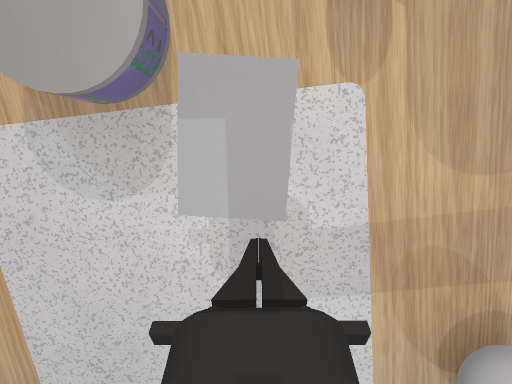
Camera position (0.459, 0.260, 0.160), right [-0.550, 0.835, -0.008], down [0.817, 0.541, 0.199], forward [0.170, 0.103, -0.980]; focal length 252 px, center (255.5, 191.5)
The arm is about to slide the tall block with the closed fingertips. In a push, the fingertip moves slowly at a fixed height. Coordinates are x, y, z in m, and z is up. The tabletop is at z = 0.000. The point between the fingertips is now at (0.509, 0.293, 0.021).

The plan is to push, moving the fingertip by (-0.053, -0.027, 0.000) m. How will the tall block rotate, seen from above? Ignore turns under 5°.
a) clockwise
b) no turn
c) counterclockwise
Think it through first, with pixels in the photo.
The push goes from (258, 245) to (270, 143).
In the photo, it goes mostly up.
The center of mass is at (245, 141).
The push's line passes right of the center of mass.
Pushing up, right of the center of mass, turns it counterclockwise.
Answer: c
